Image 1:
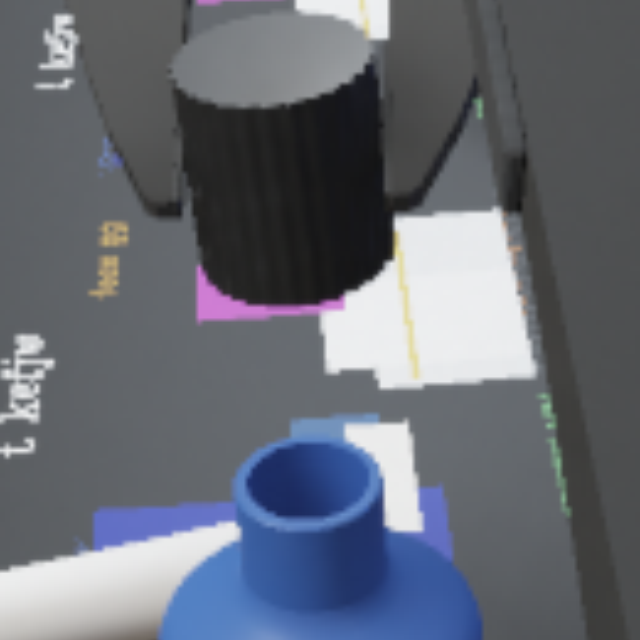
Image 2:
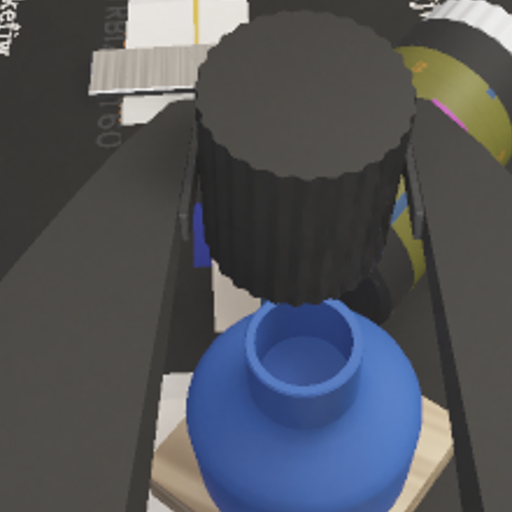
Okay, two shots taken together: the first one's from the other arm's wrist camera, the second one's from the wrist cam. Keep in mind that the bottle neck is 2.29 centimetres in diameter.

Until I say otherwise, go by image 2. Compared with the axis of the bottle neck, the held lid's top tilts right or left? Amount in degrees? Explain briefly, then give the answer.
Bottom at (295, 225)
30 mm back along its center line: (305, 97)
If it were straight, that would be at (293, 92)
The difference has a component of 12.5 px right
At about 7.91 px/mm, that's 12.5 / 7.91 = 1.6 mm
Its top leans asin(1.6 / 30) = 3° that way, so its bottom points left
So: Right, 3 degrees
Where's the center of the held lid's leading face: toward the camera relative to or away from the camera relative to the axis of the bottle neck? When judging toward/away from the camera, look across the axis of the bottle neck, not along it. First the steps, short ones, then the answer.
Image 2: bottom at (295, 225), bottle neck at (303, 341)
Image 1: bottom at (298, 253), bottle neck at (308, 480)
Let g be the gap along the axis, d the offset away from image 2's camera, and s the offset to the right in image 2
s ≈ -1.1 mm
In image 2 it looks 17.6 mm out along the axis: 0.45 g + 0.89 d + 0.01 s = 17.6
In image 1 it looks 32.4 mm out along the axis: 0.77 g - 0.64 d + 0.05 s = 32.4
Solving: g = 41.3 mm, d = -1.1 mm
So: Toward
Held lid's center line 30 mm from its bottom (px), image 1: (273, 68)
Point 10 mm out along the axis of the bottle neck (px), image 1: (304, 429)
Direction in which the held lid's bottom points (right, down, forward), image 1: [0.13, 0.91, 0.39]
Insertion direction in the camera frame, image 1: [0.08, 0.91, 0.42]
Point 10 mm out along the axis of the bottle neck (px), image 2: (303, 316)
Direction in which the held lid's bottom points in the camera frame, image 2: [-0.05, 0.64, 0.77]
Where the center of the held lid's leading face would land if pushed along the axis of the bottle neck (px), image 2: (297, 346)
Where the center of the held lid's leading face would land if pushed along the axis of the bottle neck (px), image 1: (315, 475)
